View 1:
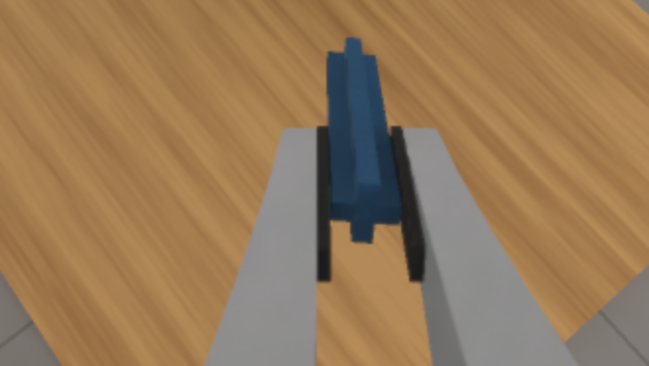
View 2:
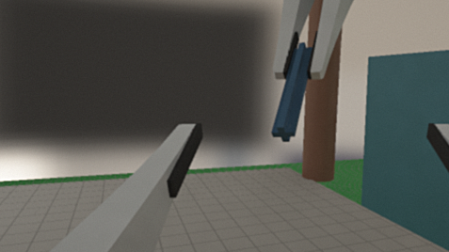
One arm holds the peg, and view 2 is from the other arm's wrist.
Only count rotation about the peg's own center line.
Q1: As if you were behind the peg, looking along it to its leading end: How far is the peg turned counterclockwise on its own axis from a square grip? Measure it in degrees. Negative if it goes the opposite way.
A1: -5

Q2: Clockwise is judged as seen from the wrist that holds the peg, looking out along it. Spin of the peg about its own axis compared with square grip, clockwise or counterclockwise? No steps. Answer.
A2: clockwise
